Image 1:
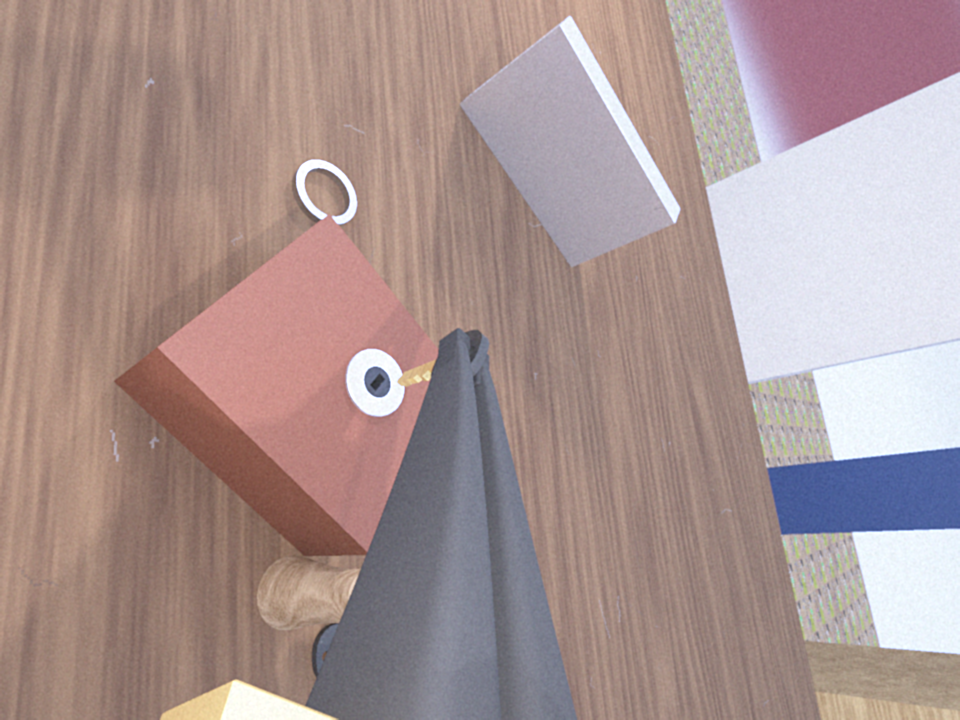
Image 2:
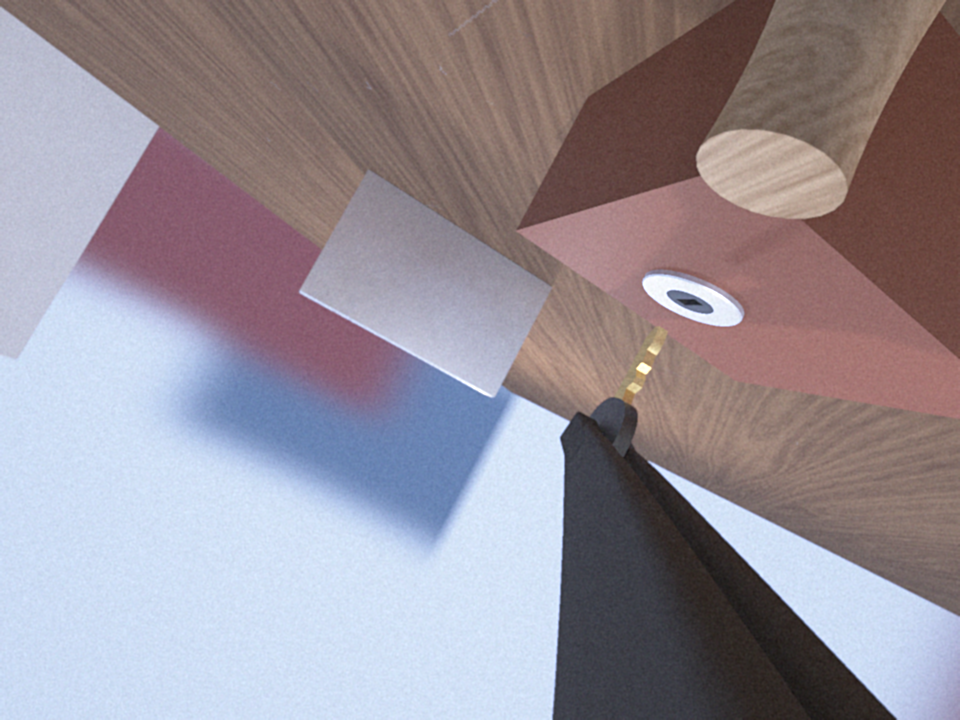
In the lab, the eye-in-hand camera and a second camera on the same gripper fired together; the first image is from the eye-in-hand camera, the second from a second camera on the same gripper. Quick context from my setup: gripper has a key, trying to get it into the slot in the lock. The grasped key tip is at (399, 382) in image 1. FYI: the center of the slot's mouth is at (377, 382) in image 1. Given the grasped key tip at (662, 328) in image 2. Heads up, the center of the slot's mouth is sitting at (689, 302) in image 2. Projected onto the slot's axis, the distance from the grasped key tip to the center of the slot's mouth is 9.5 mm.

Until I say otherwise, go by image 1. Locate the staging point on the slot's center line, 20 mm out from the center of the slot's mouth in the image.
(411, 369)

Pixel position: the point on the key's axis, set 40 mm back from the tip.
(479, 351)

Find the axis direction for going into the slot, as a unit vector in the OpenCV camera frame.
[-0.71, 0.24, 0.67]

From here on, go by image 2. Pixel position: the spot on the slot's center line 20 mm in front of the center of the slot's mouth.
(654, 373)

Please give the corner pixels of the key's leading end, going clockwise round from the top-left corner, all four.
(655, 326), (659, 326), (668, 331), (664, 331)

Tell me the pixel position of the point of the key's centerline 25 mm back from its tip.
(613, 418)

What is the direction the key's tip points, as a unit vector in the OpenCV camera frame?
[0.48, -0.88, 0.04]

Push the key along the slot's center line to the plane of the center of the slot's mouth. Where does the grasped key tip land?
(679, 295)

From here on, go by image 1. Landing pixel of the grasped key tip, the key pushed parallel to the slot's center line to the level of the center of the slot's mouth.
(383, 388)

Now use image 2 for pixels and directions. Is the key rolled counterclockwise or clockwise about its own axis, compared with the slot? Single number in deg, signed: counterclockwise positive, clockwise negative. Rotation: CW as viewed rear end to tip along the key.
12

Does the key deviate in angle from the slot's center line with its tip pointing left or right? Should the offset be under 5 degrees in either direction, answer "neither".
neither

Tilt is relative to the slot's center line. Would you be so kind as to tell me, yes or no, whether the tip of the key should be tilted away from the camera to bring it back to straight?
Yes

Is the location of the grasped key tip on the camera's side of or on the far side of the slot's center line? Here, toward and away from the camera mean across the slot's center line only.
camera's side

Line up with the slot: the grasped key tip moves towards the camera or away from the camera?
away

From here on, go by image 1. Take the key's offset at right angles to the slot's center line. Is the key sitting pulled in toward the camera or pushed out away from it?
Pushed out away from the camera, 1.8 mm.
